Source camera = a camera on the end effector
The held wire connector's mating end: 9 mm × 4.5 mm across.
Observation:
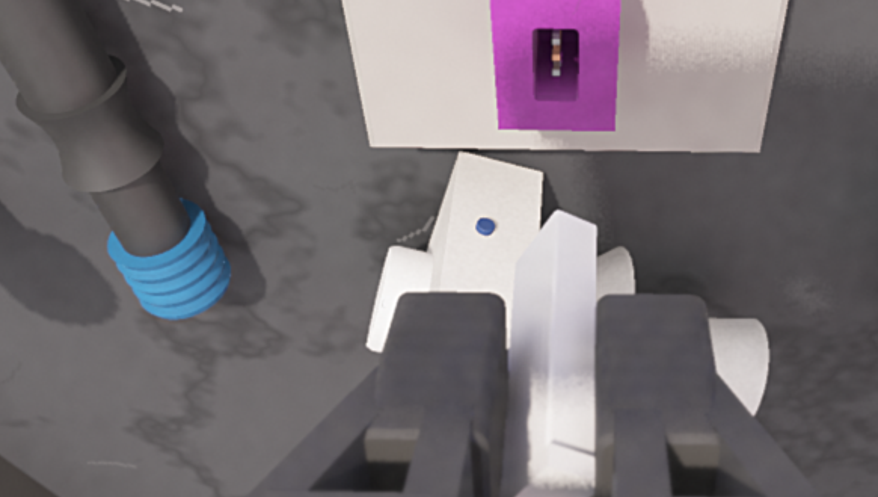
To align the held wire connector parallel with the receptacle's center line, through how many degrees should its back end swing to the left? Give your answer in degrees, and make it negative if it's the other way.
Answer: 0
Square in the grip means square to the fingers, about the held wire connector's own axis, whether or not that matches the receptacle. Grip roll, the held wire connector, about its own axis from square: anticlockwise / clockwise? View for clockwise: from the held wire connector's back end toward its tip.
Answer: clockwise
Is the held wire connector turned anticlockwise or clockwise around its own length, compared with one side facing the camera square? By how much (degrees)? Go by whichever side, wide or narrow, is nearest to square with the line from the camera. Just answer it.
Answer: clockwise, 27°
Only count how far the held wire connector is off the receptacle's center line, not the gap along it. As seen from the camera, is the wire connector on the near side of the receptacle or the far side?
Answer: far
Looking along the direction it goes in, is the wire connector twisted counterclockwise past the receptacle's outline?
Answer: No.
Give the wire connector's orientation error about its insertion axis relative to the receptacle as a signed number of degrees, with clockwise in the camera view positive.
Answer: 29°
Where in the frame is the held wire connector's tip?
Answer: (555, 244)
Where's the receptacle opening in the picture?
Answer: (555, 66)
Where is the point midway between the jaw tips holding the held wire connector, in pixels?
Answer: (551, 351)
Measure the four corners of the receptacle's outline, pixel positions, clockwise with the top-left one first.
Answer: (531, 28), (579, 28), (578, 101), (533, 101)
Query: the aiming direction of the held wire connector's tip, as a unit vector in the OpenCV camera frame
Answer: [0.02, -0.74, 0.68]
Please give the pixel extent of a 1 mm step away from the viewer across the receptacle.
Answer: 7.8
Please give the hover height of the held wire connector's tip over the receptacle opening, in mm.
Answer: 19.3 mm
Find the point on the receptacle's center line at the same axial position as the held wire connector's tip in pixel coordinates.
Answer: (549, 191)
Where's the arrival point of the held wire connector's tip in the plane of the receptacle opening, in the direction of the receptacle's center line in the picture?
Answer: (560, 118)
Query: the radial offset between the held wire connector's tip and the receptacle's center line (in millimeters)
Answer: 7.1 mm
